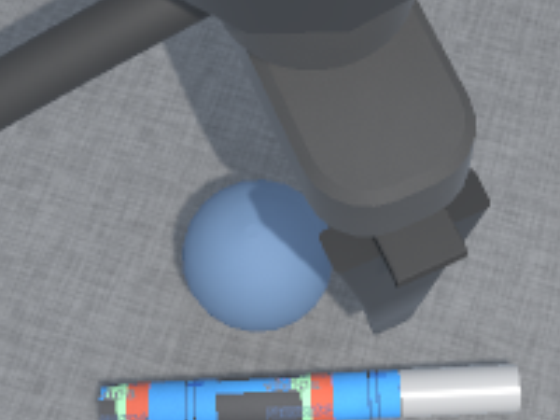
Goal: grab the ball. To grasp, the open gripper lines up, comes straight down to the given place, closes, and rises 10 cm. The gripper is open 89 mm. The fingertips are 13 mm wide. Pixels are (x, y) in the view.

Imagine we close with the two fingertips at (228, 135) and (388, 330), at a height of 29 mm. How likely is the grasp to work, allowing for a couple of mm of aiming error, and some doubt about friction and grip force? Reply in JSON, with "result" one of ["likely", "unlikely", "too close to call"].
{"result": "too close to call"}
